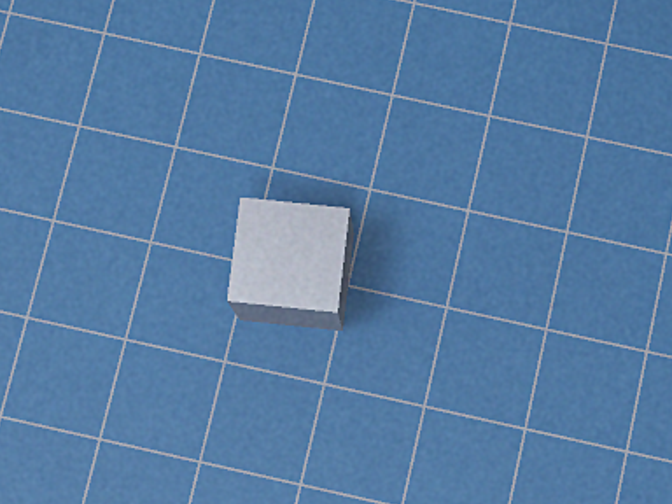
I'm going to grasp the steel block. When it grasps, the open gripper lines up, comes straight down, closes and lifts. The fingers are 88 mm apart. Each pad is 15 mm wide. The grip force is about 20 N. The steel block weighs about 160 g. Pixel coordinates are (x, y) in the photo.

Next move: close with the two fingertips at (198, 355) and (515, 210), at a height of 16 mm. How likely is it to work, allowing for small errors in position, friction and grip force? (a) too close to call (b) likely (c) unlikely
a
